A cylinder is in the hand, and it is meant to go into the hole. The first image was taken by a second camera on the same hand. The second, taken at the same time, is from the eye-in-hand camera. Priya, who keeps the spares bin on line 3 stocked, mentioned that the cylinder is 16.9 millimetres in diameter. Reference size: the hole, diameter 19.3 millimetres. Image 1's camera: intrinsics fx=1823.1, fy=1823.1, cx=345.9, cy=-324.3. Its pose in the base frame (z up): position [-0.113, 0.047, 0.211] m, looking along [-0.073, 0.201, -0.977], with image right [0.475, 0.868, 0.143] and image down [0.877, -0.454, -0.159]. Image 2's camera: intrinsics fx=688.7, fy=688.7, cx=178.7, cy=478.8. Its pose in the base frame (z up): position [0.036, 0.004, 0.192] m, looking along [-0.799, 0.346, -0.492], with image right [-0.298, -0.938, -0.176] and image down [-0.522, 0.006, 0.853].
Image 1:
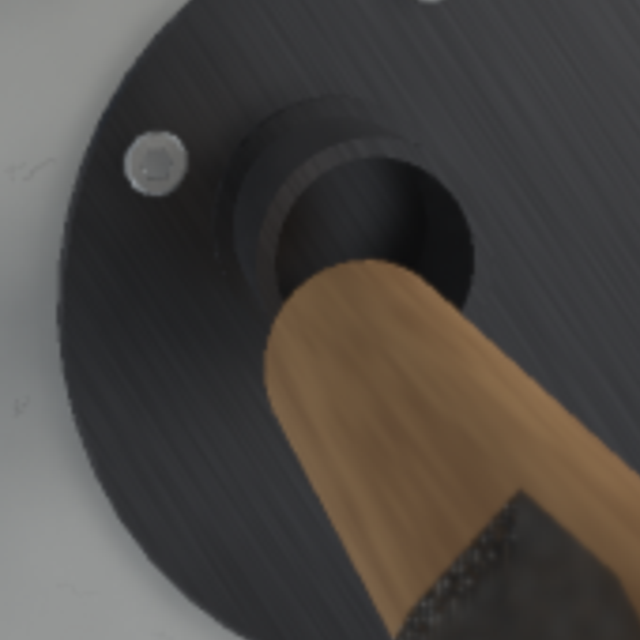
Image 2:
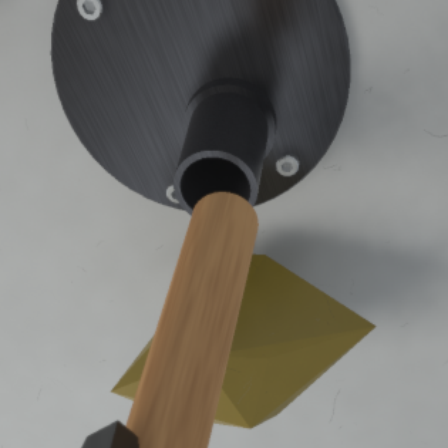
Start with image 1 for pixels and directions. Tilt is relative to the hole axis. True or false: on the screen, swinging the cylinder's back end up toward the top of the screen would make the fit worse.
False
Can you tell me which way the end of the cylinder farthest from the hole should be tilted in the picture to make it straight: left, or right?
Left
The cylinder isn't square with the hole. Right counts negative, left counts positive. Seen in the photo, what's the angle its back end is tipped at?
-2°
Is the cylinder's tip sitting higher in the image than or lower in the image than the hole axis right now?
Lower
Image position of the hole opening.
x=375, y=260
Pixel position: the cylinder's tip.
x=358, y=357
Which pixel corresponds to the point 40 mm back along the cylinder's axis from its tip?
x=475, y=508
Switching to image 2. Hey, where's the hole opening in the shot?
x=215, y=189
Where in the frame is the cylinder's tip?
x=226, y=217
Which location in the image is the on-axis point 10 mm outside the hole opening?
x=209, y=214
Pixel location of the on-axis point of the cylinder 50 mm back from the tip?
x=186, y=363
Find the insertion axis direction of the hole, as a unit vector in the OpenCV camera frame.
[0.18, -0.85, 0.49]
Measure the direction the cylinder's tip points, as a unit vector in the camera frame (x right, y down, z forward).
[0.21, -0.83, 0.53]
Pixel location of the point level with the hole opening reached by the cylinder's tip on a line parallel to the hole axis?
x=235, y=176
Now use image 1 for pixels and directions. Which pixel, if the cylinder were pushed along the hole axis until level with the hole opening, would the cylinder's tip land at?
x=333, y=322
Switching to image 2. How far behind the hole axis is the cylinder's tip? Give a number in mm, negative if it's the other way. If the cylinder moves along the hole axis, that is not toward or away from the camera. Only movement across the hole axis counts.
-5
